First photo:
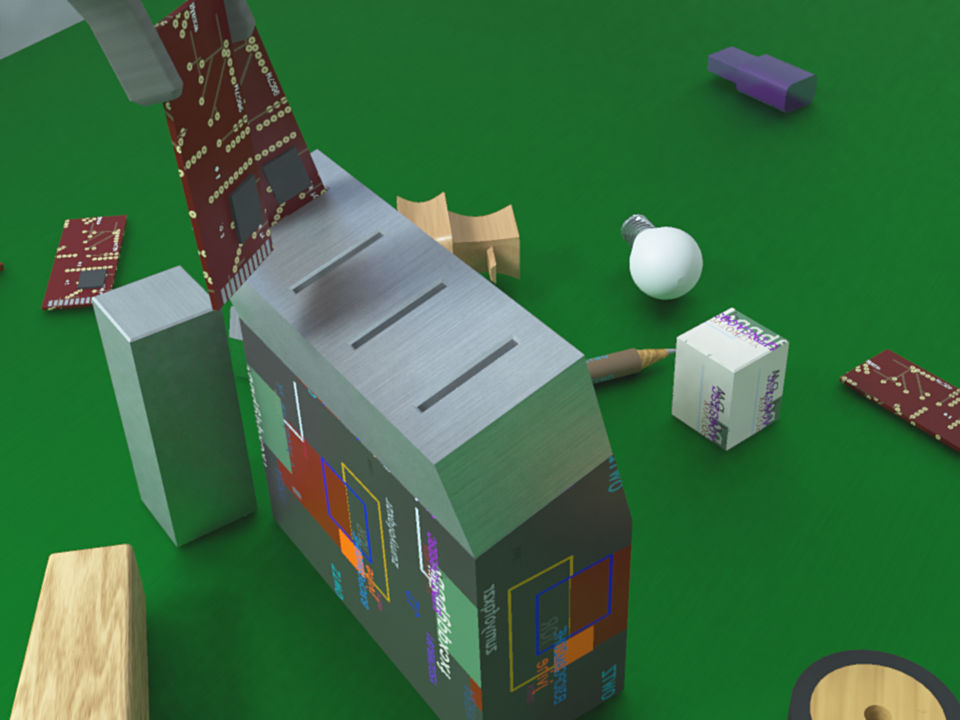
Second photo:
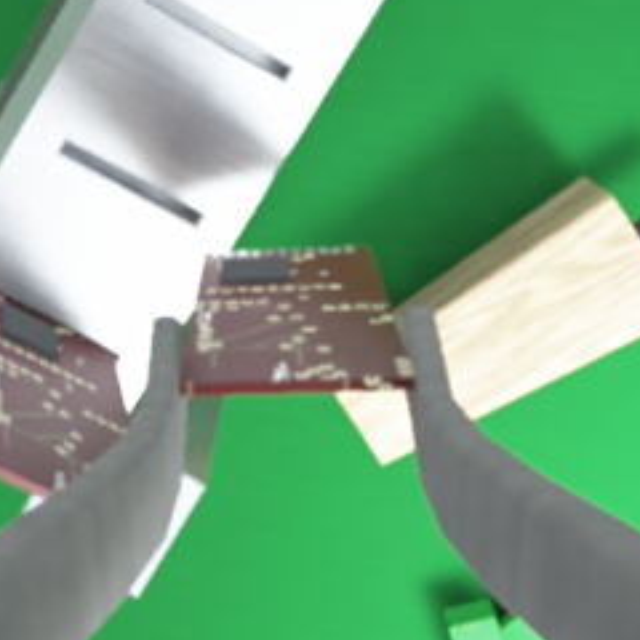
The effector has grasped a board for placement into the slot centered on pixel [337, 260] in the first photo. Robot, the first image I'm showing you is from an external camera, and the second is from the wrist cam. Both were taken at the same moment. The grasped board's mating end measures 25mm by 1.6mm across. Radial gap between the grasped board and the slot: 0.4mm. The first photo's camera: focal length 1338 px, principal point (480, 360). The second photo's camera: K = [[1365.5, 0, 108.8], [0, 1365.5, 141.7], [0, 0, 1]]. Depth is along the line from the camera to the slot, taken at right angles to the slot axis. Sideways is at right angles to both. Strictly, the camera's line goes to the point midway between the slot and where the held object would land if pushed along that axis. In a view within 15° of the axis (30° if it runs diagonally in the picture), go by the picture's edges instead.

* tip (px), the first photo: (244, 279)
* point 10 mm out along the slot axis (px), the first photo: (324, 229)
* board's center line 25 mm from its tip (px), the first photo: (222, 182)
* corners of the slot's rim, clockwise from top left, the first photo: (291, 287), (378, 229), (383, 234), (295, 292)
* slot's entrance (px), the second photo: (132, 184)
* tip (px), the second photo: (285, 254)
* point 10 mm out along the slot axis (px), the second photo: (138, 202)
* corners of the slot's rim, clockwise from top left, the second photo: (66, 140), (204, 215), (196, 227), (58, 153)
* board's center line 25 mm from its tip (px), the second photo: (288, 294)
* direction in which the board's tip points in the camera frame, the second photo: [0.11, -0.14, 0.98]
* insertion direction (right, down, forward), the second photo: [-0.09, -0.24, 0.97]
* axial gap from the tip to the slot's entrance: 13.9 mm
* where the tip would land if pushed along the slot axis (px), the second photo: (267, 227)
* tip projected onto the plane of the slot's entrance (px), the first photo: (266, 322)
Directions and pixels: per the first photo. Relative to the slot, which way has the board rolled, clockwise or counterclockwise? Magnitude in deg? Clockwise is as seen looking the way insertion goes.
33.7° counterclockwise
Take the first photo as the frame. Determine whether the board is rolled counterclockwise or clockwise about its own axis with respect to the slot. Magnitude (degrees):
33.7° counterclockwise
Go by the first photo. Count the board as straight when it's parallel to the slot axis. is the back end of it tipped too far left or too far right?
right
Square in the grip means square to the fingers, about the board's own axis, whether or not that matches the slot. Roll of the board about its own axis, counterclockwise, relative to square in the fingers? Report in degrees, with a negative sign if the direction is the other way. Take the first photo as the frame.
0.0
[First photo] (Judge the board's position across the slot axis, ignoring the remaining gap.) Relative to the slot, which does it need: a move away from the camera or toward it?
away
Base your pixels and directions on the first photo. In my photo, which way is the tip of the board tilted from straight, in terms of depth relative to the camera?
Toward the camera
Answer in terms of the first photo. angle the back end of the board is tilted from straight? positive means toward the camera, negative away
-3.8°
